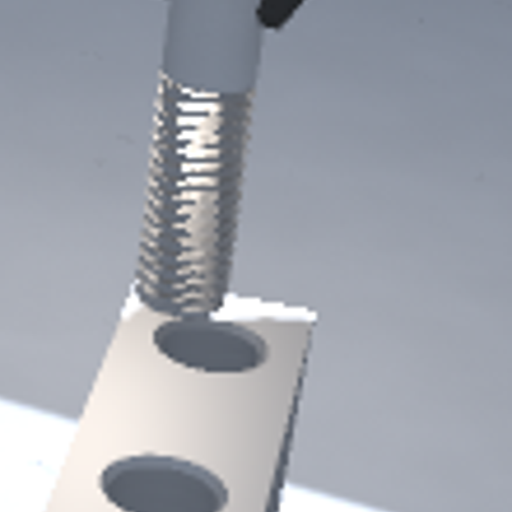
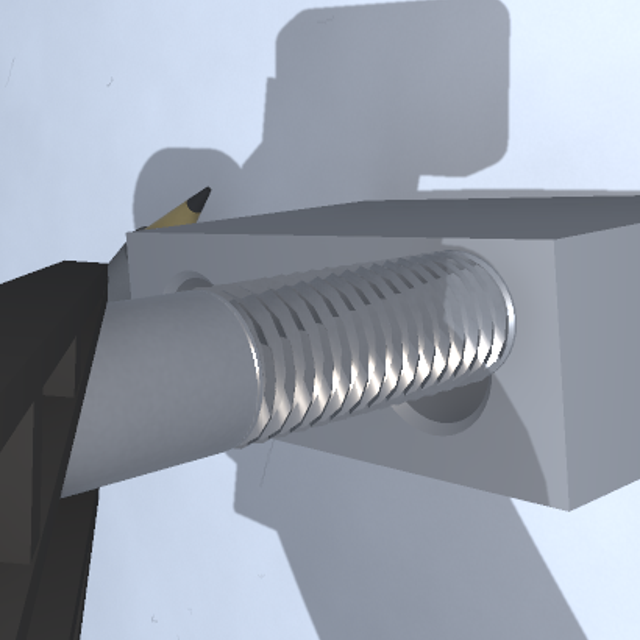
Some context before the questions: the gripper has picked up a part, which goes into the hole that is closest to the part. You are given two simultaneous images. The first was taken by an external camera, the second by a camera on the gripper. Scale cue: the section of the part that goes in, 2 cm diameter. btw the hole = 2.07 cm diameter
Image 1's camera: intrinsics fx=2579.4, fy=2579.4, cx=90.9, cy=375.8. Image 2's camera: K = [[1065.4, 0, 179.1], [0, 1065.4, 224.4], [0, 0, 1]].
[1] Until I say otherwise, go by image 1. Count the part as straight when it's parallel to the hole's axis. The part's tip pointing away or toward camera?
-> toward
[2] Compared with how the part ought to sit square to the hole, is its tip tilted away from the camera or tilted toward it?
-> Toward it
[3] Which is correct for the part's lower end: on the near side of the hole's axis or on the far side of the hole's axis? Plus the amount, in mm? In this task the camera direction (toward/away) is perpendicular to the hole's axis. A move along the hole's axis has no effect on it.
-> 11 mm to the far side
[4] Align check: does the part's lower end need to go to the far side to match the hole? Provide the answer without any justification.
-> no
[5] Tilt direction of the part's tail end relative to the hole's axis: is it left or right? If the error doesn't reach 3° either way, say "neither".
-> neither
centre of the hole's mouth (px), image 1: (211,344)
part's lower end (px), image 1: (180,298)
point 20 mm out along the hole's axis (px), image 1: (225,257)
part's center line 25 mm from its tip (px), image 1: (194,188)
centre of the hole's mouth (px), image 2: (428,360)
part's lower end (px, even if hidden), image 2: (462,315)
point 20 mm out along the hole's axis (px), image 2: (339,385)
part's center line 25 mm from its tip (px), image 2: (347,339)
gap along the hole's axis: 4 mm
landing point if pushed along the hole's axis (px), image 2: (478,311)
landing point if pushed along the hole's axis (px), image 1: (177,314)
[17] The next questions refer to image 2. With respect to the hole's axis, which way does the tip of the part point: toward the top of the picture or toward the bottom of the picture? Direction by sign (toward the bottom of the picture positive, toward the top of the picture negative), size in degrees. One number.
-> 0.9
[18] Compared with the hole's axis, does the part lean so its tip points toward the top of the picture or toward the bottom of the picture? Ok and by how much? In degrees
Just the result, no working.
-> 0.9° down
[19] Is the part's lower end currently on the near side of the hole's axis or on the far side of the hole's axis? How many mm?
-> 12 mm to the near side
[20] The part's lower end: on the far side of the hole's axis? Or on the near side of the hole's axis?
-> near side
